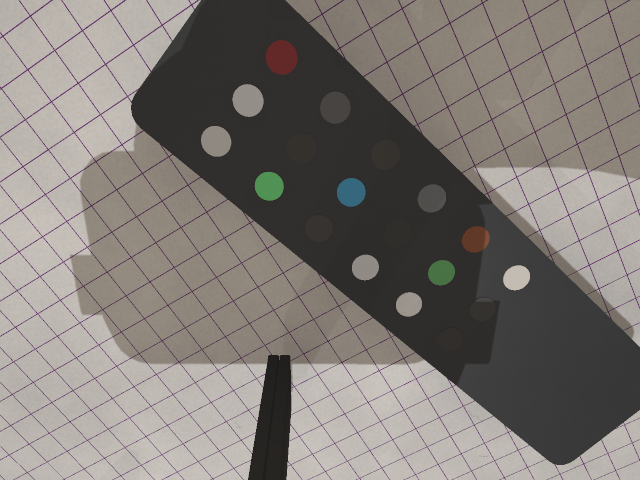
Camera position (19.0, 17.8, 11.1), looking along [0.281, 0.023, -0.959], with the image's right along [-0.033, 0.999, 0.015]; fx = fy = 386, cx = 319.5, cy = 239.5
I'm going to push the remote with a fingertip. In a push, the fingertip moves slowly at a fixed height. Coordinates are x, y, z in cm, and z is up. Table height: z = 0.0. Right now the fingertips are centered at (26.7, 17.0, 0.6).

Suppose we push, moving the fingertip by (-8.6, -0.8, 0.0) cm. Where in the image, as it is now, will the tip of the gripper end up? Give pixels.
(251, 88)

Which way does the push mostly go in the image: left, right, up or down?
up

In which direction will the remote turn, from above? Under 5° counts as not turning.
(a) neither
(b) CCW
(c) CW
c

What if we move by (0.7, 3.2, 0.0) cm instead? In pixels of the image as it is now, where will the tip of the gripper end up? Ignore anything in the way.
(378, 400)

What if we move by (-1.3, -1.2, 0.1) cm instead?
(241, 346)

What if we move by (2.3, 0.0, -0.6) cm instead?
(281, 427)
